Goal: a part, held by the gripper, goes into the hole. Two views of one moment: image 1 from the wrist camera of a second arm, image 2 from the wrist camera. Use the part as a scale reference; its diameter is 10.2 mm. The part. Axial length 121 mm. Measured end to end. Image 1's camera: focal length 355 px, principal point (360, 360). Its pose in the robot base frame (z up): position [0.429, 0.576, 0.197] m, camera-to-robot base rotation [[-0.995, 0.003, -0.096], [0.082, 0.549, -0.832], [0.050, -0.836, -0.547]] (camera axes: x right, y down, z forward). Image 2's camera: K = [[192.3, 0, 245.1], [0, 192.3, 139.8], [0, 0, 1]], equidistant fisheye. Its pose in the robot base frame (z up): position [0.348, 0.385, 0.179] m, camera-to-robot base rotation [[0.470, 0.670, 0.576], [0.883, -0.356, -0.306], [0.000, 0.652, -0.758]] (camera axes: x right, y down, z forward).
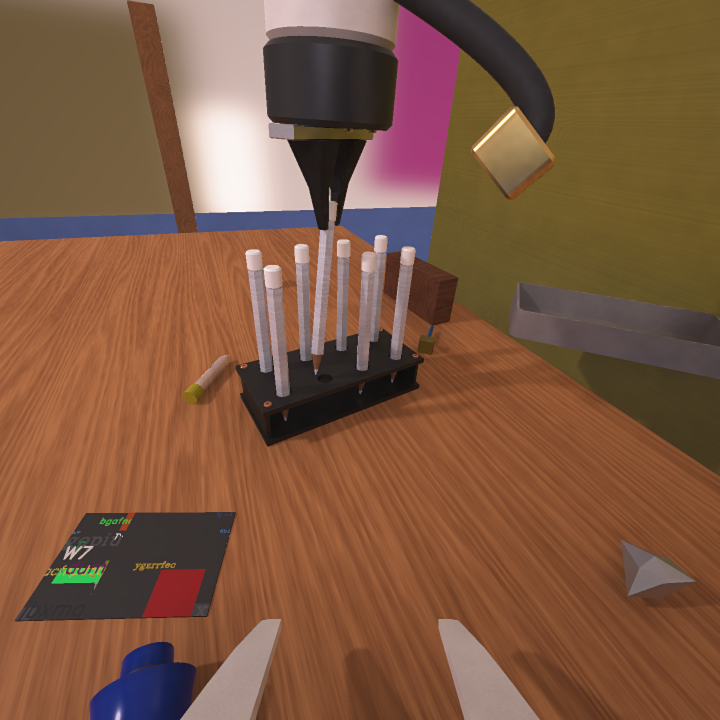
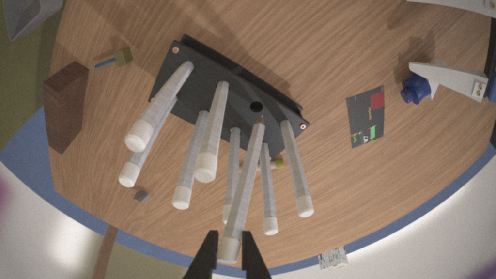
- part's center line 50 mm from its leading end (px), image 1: (320, 310)
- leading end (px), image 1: (315, 374)
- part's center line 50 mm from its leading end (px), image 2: (252, 155)
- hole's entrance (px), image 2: (256, 107)
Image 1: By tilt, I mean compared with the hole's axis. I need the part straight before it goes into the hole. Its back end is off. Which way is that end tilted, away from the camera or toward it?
Away from the camera.
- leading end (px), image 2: (262, 115)
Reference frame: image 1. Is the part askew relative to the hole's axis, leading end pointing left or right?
left
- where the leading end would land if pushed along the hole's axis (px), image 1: (315, 379)
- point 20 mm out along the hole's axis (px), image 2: (257, 119)
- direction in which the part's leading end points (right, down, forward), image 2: [0.19, -0.65, 0.74]
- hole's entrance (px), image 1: (325, 378)
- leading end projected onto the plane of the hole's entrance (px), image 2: (261, 112)
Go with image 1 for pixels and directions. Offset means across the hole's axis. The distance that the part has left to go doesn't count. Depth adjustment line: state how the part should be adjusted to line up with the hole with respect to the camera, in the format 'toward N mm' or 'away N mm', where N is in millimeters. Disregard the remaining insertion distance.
away 1.7 mm
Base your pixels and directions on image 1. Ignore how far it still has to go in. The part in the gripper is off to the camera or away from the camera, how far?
To the camera, 1.7 mm.
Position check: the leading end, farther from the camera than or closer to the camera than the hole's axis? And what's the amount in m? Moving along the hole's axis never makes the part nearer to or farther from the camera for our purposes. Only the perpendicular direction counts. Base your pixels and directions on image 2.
farther, 0.0059 m
